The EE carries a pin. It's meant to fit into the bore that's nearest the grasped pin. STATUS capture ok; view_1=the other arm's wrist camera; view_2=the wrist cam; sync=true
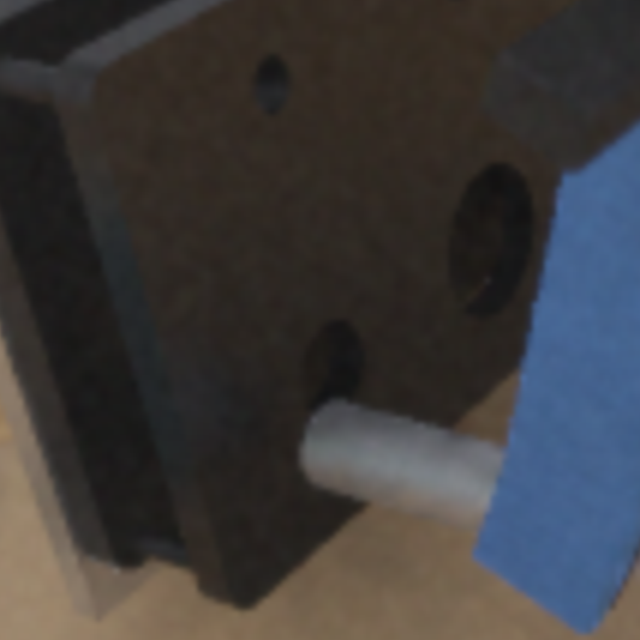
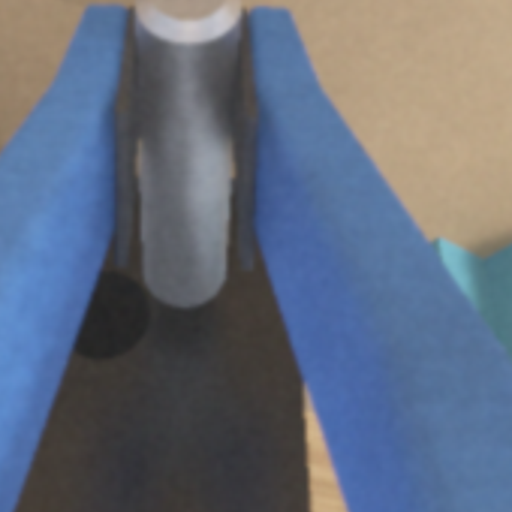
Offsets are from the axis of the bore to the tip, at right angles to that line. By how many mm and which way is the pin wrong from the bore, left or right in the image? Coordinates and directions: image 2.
14.0 mm right

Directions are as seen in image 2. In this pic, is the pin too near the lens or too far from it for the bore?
Too far

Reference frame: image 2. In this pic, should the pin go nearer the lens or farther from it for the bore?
Nearer

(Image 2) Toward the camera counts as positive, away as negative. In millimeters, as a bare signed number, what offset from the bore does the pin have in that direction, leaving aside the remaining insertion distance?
-2.4
